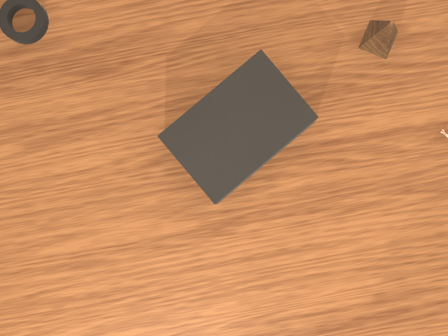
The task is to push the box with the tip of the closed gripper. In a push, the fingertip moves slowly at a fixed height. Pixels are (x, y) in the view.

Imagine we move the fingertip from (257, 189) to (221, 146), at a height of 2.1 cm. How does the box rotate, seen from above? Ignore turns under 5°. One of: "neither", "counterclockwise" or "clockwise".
clockwise
